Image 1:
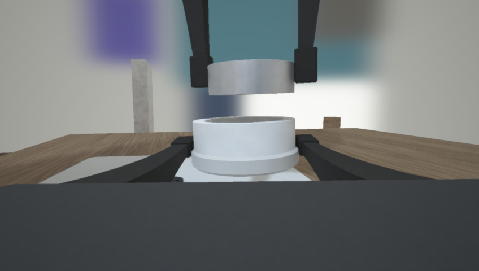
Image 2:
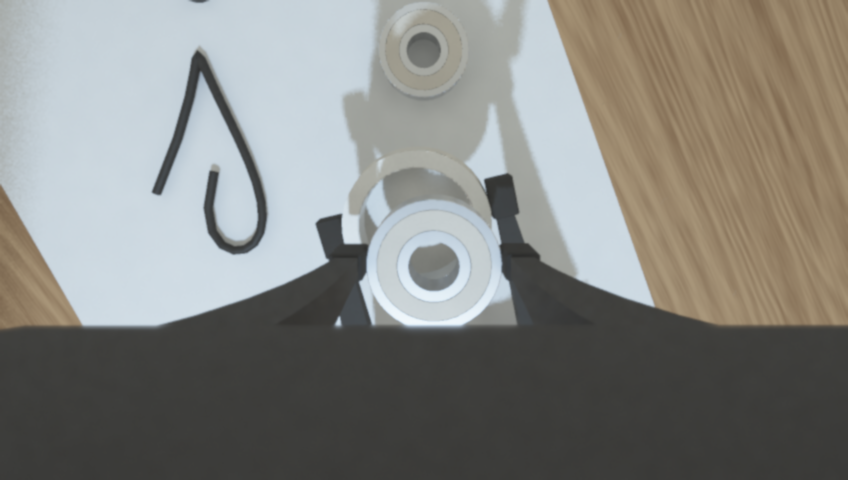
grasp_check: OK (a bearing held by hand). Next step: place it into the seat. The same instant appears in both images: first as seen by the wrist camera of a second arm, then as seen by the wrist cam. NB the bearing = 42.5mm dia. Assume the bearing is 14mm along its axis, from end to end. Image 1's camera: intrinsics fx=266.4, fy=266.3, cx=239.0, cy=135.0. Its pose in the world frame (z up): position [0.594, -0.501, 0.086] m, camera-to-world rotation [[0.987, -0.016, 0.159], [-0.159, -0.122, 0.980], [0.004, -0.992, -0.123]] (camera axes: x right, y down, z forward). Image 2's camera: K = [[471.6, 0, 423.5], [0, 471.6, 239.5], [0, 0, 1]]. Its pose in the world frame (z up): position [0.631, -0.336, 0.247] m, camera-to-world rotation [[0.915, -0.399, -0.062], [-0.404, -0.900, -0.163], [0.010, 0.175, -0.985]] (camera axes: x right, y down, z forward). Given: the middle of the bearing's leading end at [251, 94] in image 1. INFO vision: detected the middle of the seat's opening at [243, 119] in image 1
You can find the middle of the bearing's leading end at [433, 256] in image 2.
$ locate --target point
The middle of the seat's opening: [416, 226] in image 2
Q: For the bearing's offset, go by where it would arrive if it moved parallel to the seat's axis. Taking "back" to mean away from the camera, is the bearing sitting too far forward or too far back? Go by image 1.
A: too far forward

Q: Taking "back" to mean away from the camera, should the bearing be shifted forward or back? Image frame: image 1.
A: back

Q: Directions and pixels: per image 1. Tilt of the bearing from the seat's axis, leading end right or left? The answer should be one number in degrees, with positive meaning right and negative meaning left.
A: 0
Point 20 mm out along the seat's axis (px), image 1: [242, 81]
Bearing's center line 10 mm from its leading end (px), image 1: [250, 73]
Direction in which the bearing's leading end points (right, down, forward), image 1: [0.03, 0.99, 0.14]
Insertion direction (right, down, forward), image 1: [0.03, 0.99, 0.13]
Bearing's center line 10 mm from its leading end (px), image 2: [433, 263]
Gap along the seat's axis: 13.2 mm
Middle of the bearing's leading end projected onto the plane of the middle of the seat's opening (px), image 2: [433, 248]
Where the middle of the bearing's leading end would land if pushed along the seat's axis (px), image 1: [252, 120]
